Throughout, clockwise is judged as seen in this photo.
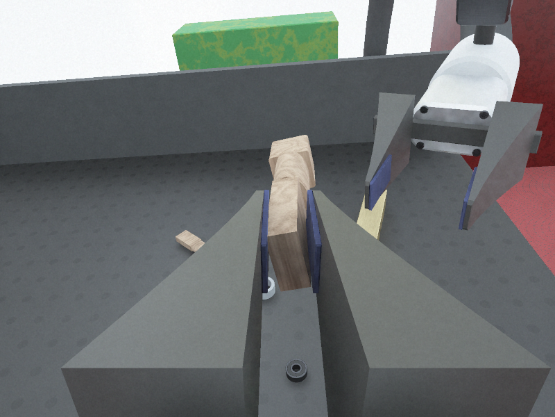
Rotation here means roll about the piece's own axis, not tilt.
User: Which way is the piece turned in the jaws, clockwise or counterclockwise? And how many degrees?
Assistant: 13.7 deg counterclockwise
